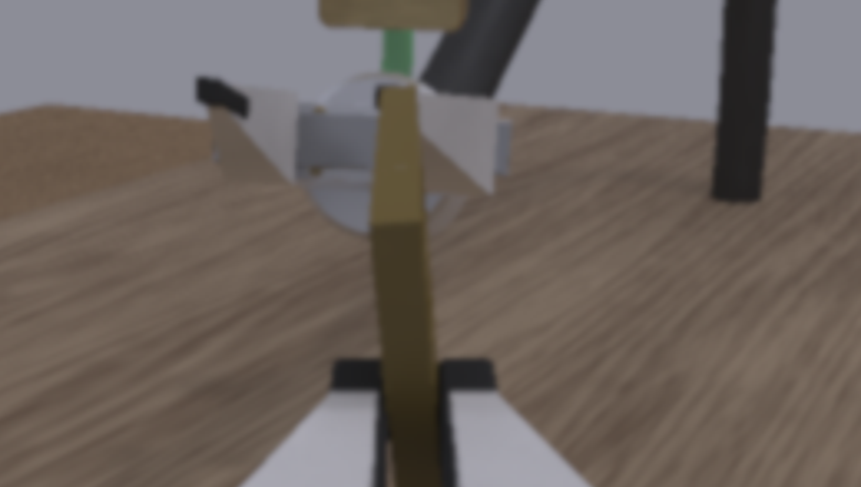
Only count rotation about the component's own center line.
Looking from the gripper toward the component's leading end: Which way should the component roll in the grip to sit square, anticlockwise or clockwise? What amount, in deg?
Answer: clockwise, 5°
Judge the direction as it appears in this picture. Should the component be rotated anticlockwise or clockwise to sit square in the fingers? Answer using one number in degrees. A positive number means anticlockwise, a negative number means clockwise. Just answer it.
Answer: -5
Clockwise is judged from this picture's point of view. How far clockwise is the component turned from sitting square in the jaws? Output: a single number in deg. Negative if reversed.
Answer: -5
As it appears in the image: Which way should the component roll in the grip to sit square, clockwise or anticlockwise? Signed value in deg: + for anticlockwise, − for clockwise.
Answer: -5
